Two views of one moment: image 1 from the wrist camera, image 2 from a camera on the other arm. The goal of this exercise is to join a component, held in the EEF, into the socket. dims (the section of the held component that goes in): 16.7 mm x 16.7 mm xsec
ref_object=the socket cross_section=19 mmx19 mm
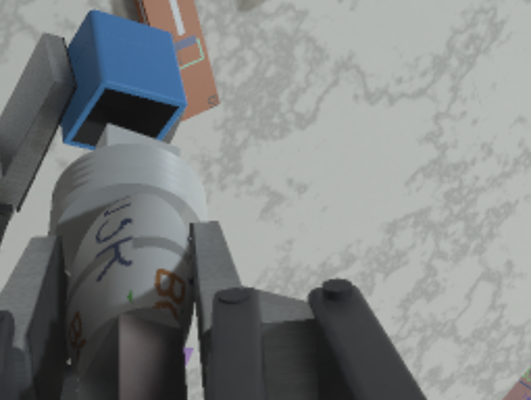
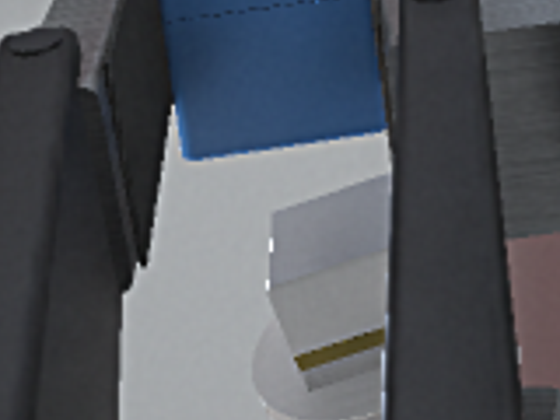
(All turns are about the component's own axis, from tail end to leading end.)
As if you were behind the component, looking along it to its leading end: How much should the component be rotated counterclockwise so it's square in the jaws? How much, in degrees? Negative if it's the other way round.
28
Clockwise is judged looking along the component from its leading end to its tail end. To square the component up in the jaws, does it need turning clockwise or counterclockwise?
clockwise
